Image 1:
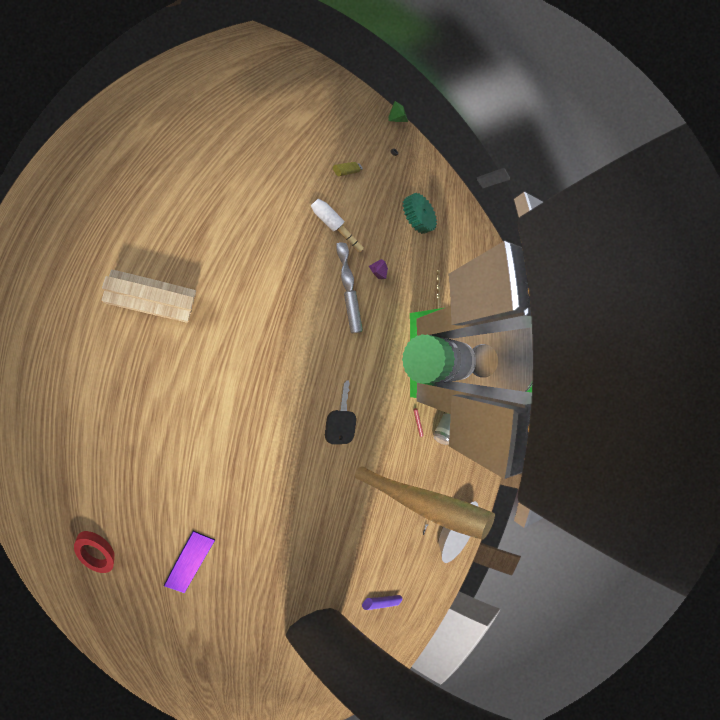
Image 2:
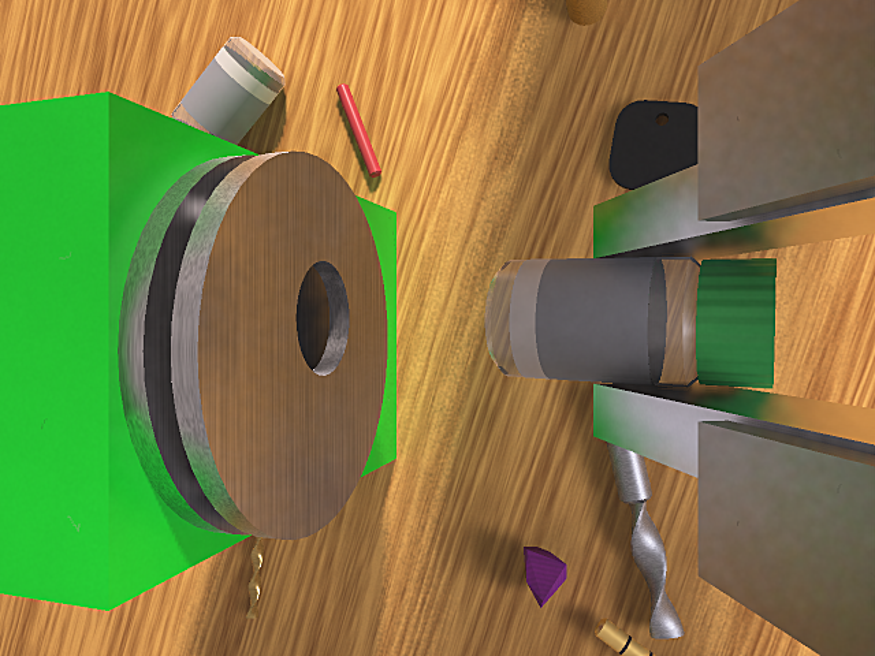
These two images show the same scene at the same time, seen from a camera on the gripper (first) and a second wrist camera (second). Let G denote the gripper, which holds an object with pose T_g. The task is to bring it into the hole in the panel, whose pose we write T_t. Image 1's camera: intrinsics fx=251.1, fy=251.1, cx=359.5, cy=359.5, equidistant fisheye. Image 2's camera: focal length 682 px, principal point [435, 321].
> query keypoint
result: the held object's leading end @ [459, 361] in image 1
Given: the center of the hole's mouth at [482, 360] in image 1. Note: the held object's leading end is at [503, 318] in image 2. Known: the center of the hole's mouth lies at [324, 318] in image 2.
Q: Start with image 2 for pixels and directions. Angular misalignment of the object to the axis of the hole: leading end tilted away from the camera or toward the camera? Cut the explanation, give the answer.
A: Away

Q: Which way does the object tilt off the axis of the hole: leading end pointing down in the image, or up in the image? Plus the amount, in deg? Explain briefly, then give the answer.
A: Leading end at [503, 318]
50 mm back along its center line: [768, 323]
If it were straight, that would be at [765, 317]
The difference has a component of 5.8 px down in the image
At about 5.5 px/mm, that's 5.8 / 5.5 = 1.1 mm
Its back end leans asin(1.1 / 50) = 1° that way, so its leading end points up in the image
Final answer: Up, 1 deg

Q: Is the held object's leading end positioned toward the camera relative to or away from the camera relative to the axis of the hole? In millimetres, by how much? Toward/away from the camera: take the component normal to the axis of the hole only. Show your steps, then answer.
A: Image 2: leading end at [503, 318], hole at [324, 318]
Image 1: leading end at [459, 361], hole at [482, 360]
Let g be the gap along the axis, d the offset away from image 2's camera, and s the offset downward in image 2
s ≈ 0.0 mm
In image 2 it looks 36.8 mm out along the axis: 0.89 g + 0.46 d = 36.8
In image 1 it looks 15.4 mm out along the axis: 0.38 g + 0.92 d = 15.4
Solving: g = 41.6 mm, d = -0.4 mm
Final answer: Toward, 0.4 mm
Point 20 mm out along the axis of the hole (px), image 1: [472, 360]
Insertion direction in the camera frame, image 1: [0.77, 0.00, 0.64]
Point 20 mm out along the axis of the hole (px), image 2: [406, 318]
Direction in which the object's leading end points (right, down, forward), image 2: [-0.90, -0.02, 0.44]
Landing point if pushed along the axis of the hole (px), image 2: [323, 318]
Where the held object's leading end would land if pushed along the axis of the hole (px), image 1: [483, 360]
